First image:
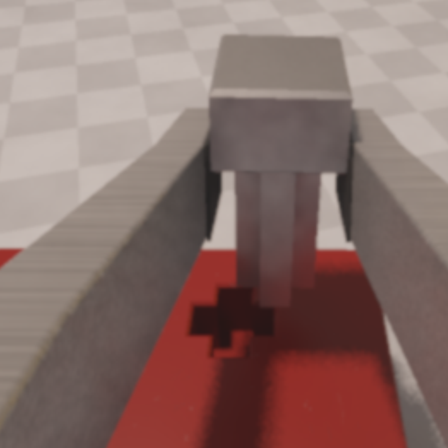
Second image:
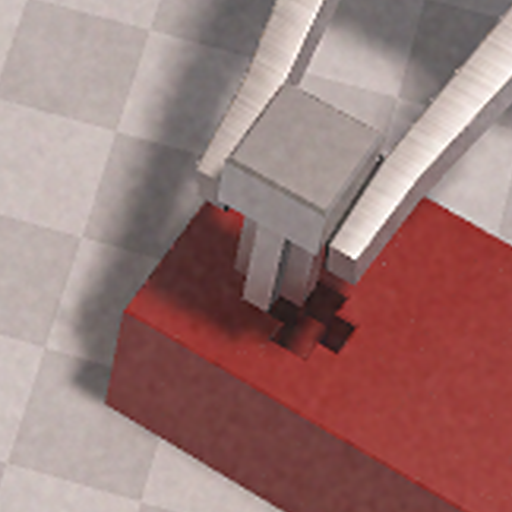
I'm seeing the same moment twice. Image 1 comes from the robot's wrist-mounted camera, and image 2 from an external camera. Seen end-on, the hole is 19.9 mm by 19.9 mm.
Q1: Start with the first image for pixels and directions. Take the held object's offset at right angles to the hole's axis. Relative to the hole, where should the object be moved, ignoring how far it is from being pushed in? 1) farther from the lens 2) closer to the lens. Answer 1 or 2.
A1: 2
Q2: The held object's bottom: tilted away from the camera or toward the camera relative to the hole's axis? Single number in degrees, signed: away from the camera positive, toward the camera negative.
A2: -1
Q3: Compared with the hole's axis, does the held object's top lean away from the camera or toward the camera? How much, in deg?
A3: away, 1 degree
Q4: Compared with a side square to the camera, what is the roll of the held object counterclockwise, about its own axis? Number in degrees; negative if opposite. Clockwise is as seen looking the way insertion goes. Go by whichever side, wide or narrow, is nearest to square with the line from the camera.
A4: 1
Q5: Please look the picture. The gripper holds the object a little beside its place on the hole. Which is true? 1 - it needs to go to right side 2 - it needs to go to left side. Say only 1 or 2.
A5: 2
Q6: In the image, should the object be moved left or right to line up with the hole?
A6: Left
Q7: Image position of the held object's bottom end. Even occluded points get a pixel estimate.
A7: [275, 277]
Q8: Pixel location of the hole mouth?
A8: [232, 318]
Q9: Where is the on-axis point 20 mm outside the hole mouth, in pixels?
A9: [229, 257]
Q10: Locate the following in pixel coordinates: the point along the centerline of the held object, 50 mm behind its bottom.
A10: [280, 90]
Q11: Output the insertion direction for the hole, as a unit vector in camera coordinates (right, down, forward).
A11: [-0.01, 0.87, 0.50]
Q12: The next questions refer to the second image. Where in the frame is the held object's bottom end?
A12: [274, 278]
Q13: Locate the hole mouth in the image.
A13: [310, 317]
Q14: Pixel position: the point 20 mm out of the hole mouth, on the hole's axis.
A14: [323, 273]
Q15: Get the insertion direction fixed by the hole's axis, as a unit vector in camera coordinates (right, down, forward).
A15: [-0.04, 0.49, 0.87]
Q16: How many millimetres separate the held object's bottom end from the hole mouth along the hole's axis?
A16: 11.2 mm
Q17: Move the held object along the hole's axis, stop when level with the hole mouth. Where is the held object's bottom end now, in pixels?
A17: [267, 302]
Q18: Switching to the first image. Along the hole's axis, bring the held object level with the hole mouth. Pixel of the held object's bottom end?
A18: [275, 310]
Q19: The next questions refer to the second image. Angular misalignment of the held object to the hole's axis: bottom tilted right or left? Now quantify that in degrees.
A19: right, 1 degree
